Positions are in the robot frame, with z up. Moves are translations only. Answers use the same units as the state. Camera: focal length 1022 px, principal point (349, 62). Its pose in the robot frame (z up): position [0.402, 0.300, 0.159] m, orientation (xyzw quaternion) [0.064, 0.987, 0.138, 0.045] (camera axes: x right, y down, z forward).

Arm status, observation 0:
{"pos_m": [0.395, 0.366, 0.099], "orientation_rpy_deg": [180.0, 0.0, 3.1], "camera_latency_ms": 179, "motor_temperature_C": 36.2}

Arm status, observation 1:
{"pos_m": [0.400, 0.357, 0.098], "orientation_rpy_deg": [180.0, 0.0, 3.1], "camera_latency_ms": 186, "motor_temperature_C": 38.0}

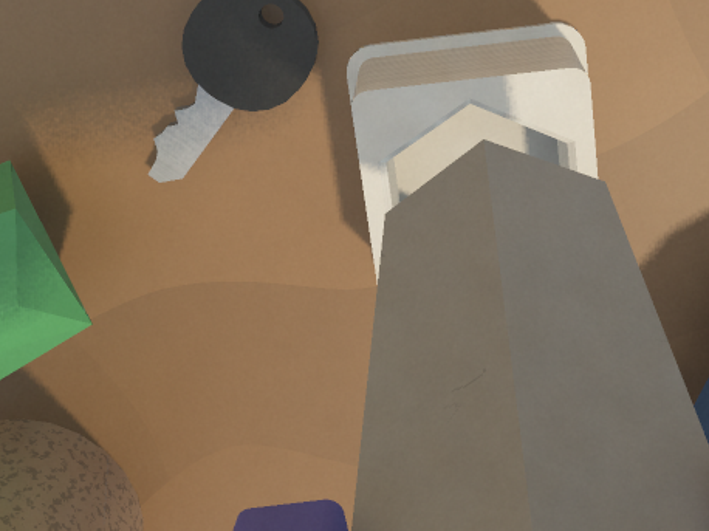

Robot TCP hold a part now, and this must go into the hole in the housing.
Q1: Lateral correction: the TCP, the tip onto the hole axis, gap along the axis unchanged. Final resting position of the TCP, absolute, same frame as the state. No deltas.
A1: [0.402, 0.362, 0.098]
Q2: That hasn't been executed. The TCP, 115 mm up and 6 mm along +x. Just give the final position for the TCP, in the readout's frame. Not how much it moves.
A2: [0.406, 0.357, 0.213]
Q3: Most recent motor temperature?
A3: 38.0 C
